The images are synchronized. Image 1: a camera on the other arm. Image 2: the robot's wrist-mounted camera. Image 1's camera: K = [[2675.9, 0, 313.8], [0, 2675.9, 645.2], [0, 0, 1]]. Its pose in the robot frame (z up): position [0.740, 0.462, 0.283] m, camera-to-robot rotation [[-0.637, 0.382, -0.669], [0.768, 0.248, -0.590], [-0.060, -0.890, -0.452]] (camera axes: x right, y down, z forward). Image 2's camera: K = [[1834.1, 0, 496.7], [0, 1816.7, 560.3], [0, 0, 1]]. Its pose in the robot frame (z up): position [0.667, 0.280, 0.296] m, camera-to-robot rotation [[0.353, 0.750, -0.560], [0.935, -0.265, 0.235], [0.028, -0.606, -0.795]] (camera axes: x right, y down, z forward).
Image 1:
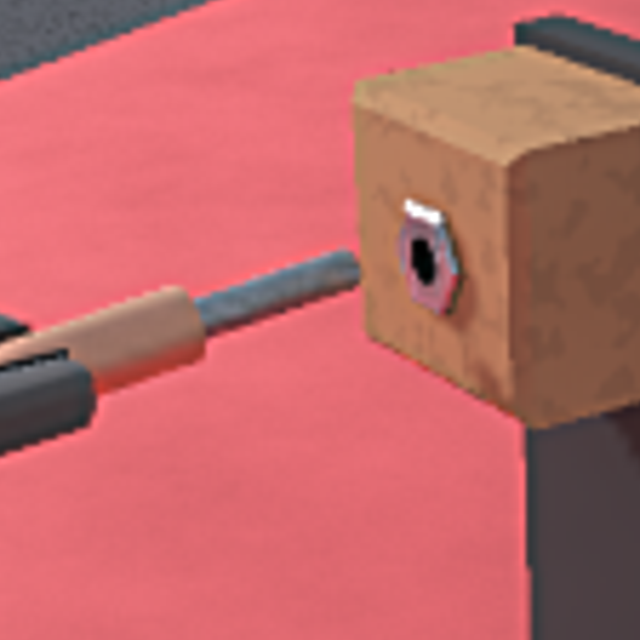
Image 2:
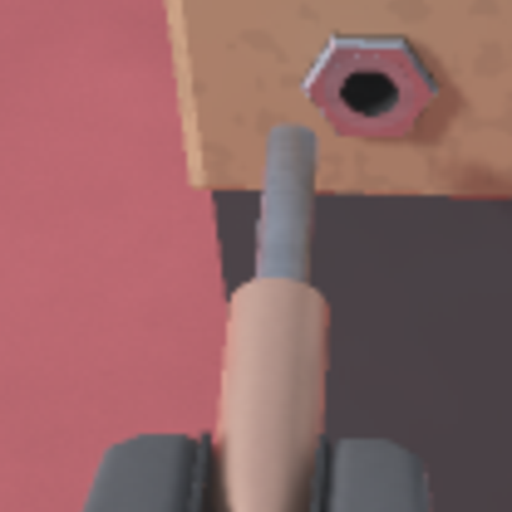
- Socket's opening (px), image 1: [423, 261]
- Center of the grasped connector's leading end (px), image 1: [354, 266]
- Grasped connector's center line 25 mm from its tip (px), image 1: [119, 347]
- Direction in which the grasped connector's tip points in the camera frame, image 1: [0.86, -0.34, 0.38]
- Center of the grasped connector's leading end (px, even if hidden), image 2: [293, 136]
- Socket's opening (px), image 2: [369, 93]
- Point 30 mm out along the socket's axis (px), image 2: [347, 366]
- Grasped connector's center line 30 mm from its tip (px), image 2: [269, 441]
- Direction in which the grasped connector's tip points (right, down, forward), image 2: [0.00, -0.84, 0.54]
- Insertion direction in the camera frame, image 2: [0.01, -0.79, 0.61]
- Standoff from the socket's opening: 4.1 mm
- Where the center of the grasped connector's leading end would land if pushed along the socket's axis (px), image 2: [297, 103]
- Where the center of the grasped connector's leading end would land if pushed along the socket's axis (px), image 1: [392, 257]
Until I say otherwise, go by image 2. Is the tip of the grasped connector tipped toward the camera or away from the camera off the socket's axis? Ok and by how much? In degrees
Toward, 5°
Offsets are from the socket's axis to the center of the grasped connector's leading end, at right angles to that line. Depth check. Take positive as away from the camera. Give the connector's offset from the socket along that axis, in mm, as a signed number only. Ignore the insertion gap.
+1.9
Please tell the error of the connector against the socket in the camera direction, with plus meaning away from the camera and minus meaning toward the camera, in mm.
+1.9 mm
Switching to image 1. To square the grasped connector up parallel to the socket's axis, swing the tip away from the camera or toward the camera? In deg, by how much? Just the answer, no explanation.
Away, 1°
